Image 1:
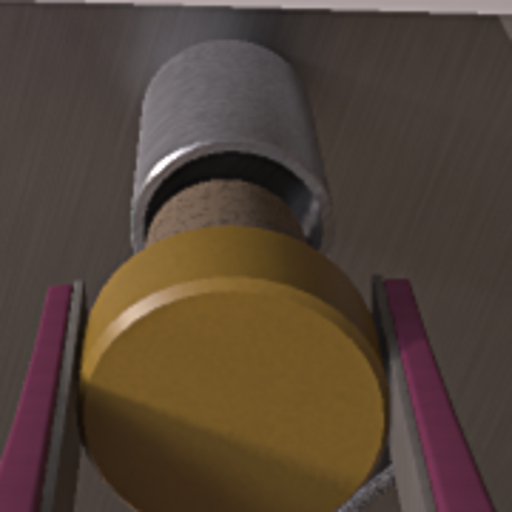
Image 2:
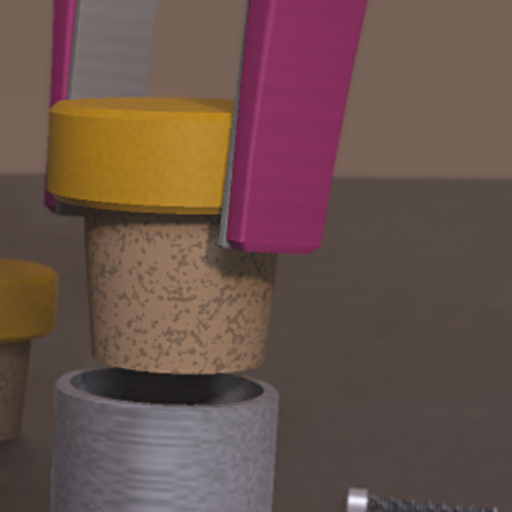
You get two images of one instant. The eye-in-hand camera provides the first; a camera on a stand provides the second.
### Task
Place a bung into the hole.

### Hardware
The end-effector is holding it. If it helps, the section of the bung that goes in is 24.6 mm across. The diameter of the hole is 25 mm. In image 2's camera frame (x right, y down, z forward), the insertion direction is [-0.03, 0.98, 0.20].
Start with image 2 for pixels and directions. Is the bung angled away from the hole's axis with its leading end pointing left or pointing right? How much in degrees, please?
0.7 degrees right
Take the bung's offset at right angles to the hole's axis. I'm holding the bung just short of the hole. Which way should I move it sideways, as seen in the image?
Left.
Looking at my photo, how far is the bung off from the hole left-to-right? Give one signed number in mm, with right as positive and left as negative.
+1.2 mm
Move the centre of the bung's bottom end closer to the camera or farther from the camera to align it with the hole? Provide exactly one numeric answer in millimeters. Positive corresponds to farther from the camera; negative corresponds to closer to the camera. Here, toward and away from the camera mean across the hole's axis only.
0.4
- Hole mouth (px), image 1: (232, 231)
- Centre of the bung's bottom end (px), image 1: (226, 251)
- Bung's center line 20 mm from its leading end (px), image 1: (229, 347)
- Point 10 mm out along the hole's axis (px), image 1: (234, 274)
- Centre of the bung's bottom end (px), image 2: (177, 356)
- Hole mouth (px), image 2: (166, 385)
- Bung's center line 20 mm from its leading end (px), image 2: (183, 201)
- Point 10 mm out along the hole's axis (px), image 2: (170, 308)
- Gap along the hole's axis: 3.8 mm
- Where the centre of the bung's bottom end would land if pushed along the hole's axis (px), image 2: (175, 386)
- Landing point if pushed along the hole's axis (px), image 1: (225, 235)
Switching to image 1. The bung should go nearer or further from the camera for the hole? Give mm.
Nearer, 0.7 mm.
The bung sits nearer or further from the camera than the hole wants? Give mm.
Further, 0.7 mm.
